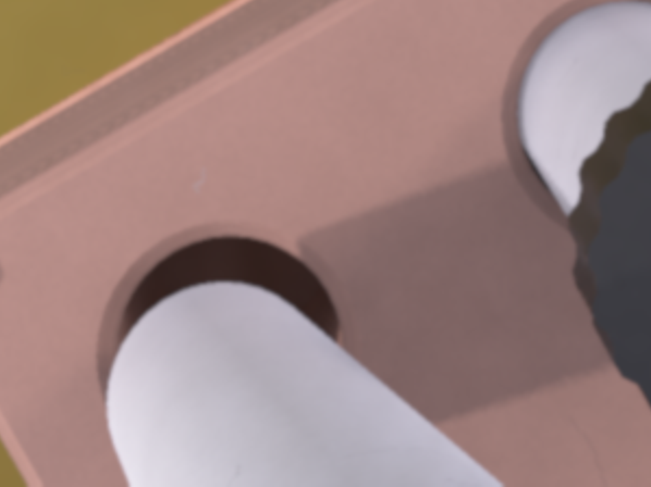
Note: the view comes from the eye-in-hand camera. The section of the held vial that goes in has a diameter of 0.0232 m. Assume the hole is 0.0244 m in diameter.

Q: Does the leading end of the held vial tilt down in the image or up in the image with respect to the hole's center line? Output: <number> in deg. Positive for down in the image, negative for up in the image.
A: 6
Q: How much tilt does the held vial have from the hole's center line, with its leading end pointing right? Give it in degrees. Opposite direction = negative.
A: -9
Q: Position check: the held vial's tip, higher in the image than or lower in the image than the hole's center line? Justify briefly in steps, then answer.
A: Leading end at (219, 396), hole at (229, 354)
Gap along the axis ≈ 8.2 mm
Pushed straight in, it lands at (222, 375)
Its miss has a component of 20.9 px down in the image
Scale that way ≈ 9.43 px/mm
Offset = 20.9 / 9.43 = 2.2 mm
=> lower
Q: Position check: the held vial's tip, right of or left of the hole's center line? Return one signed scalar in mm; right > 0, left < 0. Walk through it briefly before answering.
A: Leading end at (219, 396), hole at (229, 354)
Gap along the axis ≈ 8.2 mm
Pushed straight in, it lands at (222, 375)
Its miss has a component of 7.2 px left
Scale that way ≈ 9.37 px/mm
Offset = 7.2 / 9.37 = 0.8 mm
=> -0.8
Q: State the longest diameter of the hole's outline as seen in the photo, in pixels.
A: 230
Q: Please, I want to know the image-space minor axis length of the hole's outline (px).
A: 225
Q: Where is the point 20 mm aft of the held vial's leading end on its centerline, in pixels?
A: (245, 433)
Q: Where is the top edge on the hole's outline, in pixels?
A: (229, 239)
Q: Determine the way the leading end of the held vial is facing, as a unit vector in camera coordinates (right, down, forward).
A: [-0.20, 0.13, 0.97]
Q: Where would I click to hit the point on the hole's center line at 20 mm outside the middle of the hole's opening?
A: (223, 407)
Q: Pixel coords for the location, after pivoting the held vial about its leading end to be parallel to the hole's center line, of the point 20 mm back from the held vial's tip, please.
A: (212, 456)
